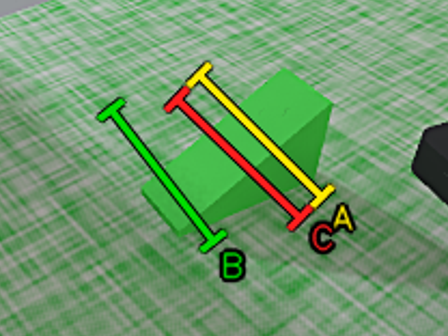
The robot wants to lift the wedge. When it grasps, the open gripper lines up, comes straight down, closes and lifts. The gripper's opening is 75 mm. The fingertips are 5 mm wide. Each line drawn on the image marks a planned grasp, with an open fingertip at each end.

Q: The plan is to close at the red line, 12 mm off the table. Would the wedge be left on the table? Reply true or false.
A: false
